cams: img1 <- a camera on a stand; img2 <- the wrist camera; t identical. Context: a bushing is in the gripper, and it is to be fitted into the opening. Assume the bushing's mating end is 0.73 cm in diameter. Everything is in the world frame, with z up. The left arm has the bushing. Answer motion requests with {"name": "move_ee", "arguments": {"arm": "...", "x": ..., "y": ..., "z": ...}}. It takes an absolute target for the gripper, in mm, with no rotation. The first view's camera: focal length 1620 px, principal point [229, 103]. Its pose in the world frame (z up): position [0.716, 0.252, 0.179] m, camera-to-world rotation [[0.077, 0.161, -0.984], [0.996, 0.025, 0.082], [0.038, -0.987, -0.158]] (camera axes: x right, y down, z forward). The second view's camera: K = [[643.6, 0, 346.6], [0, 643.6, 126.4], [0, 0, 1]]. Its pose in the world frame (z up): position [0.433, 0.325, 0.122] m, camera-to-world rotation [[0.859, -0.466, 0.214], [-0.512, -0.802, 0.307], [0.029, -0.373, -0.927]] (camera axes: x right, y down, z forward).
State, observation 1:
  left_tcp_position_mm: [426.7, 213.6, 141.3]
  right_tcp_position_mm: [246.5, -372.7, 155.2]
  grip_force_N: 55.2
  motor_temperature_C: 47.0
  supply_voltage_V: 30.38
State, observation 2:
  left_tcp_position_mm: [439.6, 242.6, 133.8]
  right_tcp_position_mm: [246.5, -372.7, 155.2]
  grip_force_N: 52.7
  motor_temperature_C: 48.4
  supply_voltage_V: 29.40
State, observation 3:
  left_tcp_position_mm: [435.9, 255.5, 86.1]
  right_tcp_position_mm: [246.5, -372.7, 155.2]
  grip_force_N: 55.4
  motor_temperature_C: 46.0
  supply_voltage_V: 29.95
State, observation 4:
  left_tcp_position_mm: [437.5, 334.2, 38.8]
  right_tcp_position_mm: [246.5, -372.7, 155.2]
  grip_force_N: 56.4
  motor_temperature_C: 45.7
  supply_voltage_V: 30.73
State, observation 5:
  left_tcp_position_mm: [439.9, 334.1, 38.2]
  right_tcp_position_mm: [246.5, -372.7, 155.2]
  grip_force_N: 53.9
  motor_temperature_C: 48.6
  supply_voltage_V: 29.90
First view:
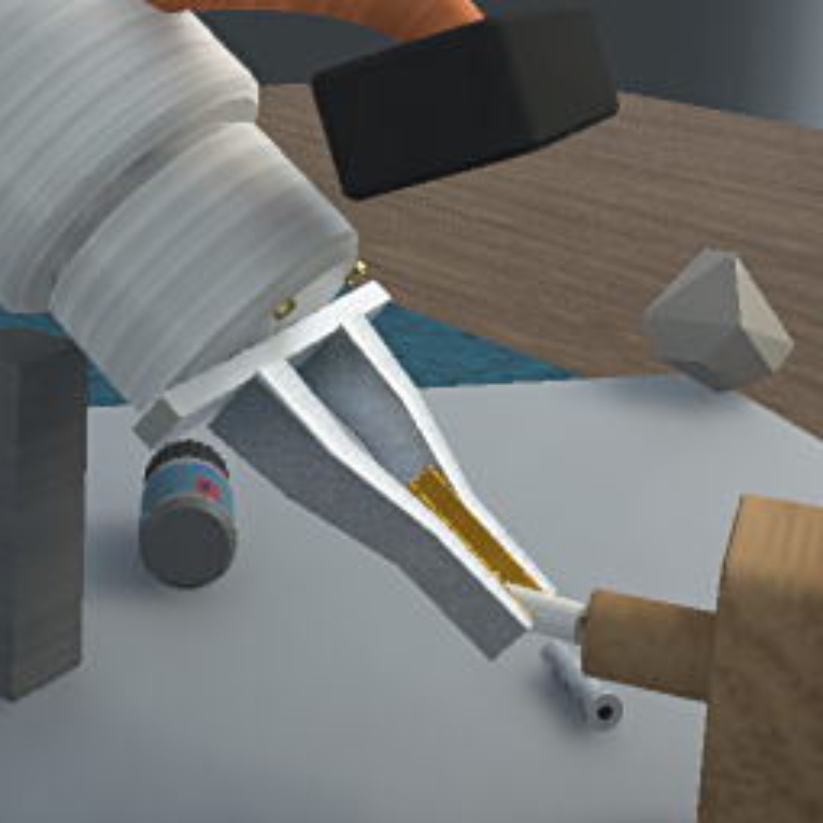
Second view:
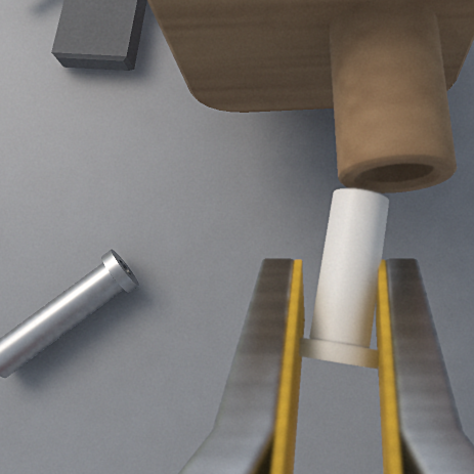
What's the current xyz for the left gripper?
[439.9, 334.1, 38.2]

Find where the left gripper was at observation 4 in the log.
[437.5, 334.2, 38.8]

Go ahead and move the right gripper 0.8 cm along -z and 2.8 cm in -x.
{"name": "move_ee", "arguments": {"arm": "right", "x": 218.5, "y": -372.7, "z": 147.2}}
